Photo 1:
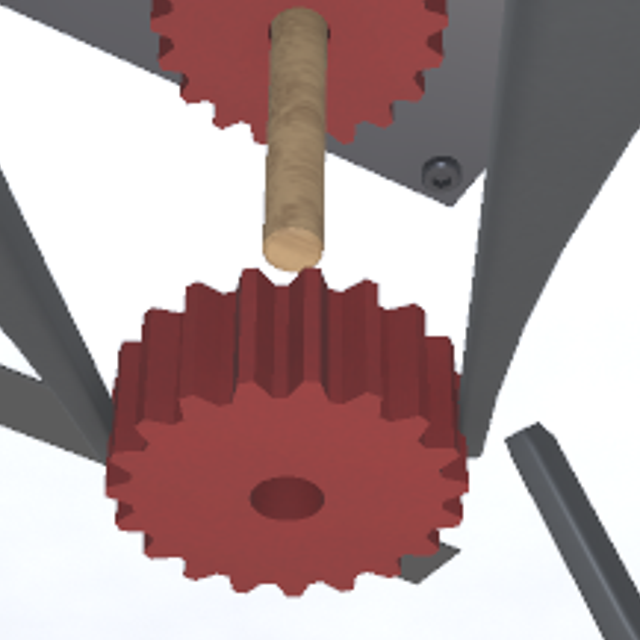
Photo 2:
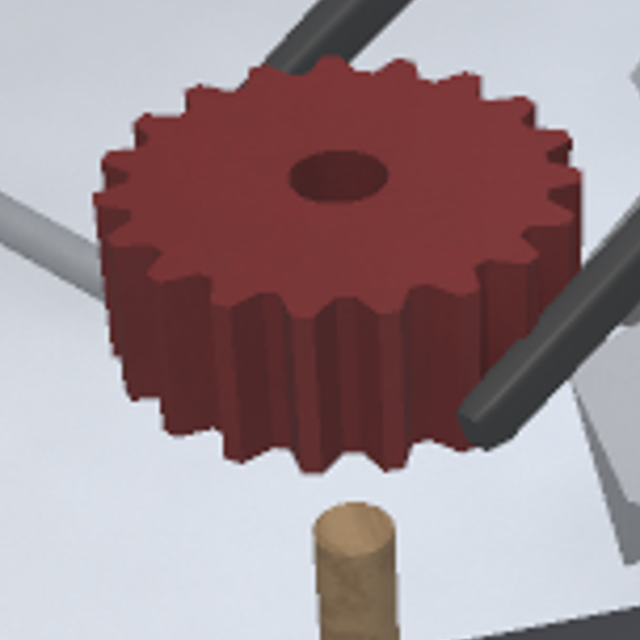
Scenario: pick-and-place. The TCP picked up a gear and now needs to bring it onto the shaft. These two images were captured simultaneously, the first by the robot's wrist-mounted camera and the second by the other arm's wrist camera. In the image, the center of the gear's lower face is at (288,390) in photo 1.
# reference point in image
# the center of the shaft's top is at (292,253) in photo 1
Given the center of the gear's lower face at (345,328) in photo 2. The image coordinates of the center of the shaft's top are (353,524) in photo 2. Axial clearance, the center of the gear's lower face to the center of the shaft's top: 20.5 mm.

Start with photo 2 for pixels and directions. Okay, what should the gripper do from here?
It's lined up and straight, so slide it straight on.
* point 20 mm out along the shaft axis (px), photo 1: (288,388)
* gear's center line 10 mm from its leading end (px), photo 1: (287,464)
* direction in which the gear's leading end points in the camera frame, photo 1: [0.00, -0.86, 0.51]
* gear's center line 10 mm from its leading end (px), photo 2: (340,225)
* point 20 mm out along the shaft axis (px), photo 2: (343,335)
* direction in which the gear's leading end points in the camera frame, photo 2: [0.03, 0.79, 0.61]
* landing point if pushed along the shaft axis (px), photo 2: (355,522)
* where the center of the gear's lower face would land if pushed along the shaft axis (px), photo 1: (292,251)
